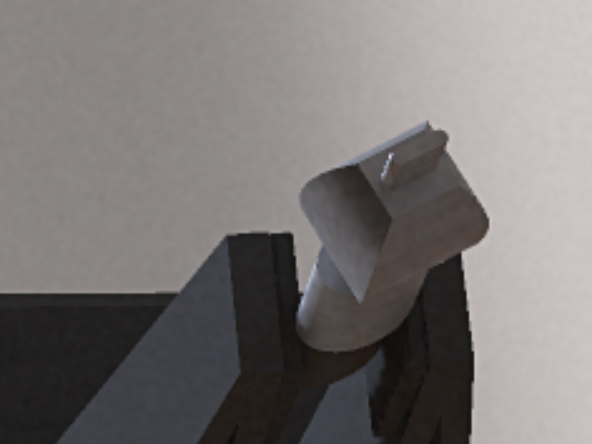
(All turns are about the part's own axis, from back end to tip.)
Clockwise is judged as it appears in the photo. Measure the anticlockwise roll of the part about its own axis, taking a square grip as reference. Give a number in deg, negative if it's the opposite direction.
25

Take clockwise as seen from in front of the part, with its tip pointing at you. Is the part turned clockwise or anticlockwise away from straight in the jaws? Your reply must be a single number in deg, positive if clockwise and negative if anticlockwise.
-25
